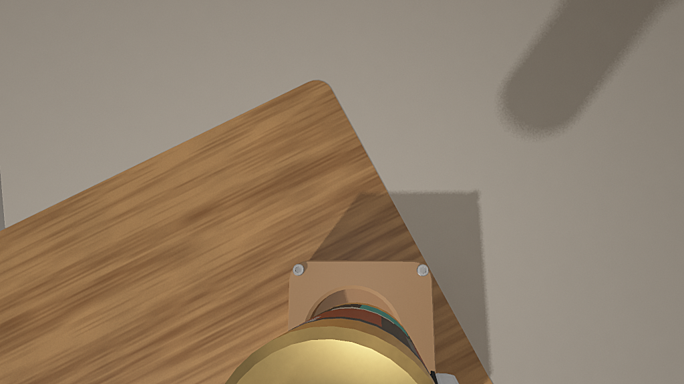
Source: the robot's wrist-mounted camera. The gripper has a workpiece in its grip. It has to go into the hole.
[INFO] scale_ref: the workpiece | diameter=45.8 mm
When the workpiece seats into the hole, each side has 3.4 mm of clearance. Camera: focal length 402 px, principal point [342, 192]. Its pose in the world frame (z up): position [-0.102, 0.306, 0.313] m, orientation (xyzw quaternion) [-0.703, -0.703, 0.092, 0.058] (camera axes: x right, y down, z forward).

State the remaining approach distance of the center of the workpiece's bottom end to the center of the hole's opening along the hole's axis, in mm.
Can't tell exactly when looking along the axis: about 56 to 81 mm. A look from the side would settle it.

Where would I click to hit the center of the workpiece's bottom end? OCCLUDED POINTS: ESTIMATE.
[356, 364]

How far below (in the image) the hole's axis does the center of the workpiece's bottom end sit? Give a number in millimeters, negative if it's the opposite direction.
0

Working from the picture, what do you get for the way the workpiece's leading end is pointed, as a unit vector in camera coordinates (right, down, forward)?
[0.09, 0.22, 0.97]

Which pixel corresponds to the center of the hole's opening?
[352, 337]

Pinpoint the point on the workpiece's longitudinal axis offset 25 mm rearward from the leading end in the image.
[351, 379]

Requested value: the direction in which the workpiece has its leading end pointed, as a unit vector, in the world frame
[0.01, 0.04, -1.00]

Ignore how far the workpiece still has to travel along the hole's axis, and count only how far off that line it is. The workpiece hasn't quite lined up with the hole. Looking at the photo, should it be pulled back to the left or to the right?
It should be pulled back to the left.

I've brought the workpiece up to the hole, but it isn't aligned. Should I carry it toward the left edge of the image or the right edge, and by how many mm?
The left edge, 3 mm

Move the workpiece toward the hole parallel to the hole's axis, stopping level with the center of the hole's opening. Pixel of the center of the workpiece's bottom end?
[358, 337]

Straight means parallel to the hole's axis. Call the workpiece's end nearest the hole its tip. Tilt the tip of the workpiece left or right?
Left

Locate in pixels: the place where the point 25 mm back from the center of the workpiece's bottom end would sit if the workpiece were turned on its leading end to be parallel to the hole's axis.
[355, 380]

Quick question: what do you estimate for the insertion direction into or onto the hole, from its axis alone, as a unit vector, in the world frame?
[0.00, 0.00, -1.00]

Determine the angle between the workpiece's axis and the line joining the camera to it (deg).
11°
